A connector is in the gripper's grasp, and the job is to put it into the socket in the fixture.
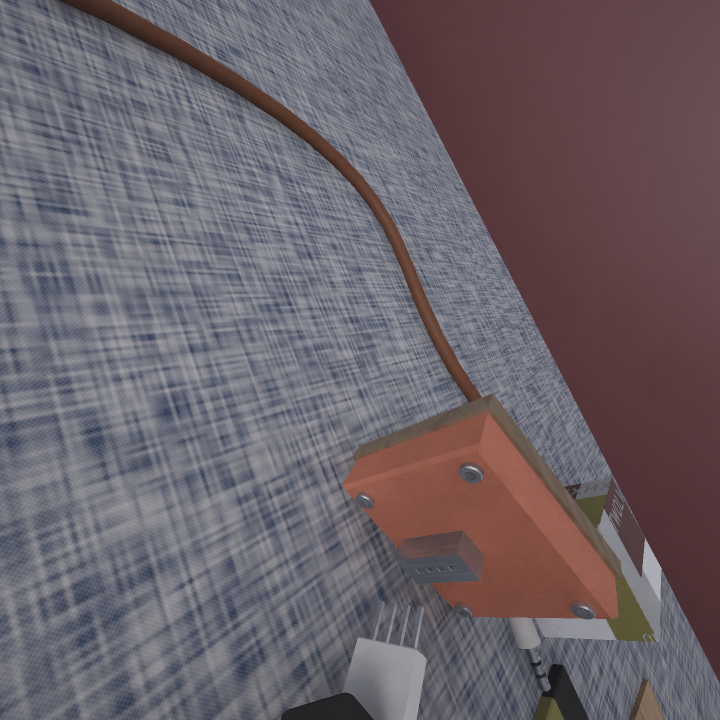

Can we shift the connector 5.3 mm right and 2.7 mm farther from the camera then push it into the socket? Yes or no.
No. Swing the connector's back end 6° left and 7° closer to the camera, pivoting on its leading end. Turn it 13° counterclockwise, as seen from its back end. Then make that move, and guide it straight in.
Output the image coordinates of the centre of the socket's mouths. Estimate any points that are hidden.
(435, 570)
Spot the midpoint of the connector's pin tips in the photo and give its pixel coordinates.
(401, 604)
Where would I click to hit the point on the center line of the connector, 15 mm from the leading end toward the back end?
(383, 683)
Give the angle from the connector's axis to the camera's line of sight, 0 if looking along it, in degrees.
73°
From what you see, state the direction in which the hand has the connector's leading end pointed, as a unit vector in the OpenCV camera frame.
[0.32, -0.63, 0.71]
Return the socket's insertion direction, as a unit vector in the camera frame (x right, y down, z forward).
[0.40, -0.52, 0.75]
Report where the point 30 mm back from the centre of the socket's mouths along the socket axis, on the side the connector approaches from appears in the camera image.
(395, 709)
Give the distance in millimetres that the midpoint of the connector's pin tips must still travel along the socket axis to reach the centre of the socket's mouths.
12.6 mm
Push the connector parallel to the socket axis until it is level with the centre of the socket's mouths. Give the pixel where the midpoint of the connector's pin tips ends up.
(417, 555)
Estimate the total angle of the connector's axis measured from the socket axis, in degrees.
9°
